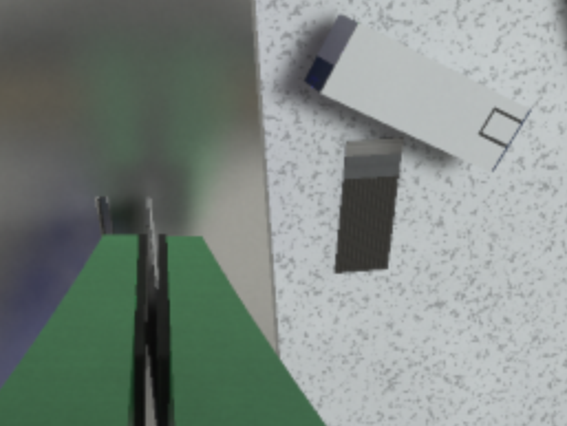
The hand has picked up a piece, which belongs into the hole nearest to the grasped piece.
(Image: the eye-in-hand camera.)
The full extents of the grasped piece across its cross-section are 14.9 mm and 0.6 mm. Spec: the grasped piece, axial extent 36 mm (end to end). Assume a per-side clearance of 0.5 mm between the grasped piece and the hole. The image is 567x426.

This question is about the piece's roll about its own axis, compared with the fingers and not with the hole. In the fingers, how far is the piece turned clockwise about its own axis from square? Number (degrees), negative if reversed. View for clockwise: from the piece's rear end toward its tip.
-5
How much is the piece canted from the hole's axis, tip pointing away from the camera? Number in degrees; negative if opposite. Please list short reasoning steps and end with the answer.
If it were straight, the piece would be seen about 26° from end-on
It's seen about 26° from end-on
Its rear end leans 26 - 26 = 0°
So: 0
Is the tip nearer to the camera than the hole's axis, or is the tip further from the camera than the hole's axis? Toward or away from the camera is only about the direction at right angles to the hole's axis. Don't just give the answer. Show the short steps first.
Tip at (152, 241), hole at (108, 243)
Gap along the axis ≈ 1.4 mm
Pushed straight in, it lands at (152, 237)
Its miss has a component of 9.3 px nearer to the camera
Scale that way ≈ 5.66 px/mm
Offset = 9.3 / 5.66 = 1.6 mm
So: nearer
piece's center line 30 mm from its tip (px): (151, 344)
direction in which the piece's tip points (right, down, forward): [0.01, -0.41, 0.91]
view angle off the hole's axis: 26°
